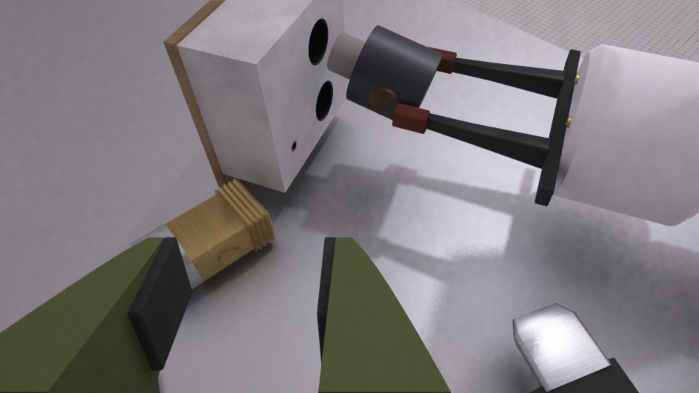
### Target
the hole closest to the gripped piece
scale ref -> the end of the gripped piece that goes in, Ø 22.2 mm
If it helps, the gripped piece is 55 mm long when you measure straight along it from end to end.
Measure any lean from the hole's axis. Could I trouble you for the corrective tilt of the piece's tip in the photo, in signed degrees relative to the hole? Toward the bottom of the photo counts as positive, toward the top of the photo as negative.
+11.5°
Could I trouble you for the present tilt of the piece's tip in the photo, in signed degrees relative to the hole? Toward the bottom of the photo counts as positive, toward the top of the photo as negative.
-11.5°
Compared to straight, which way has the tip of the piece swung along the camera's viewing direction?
Toward the camera
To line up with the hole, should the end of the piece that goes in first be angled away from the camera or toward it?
away
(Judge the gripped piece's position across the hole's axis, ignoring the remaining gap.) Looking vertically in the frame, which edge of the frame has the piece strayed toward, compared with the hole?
The bottom edge
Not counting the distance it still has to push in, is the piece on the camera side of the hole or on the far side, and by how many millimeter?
On the far side, 4.1 mm.
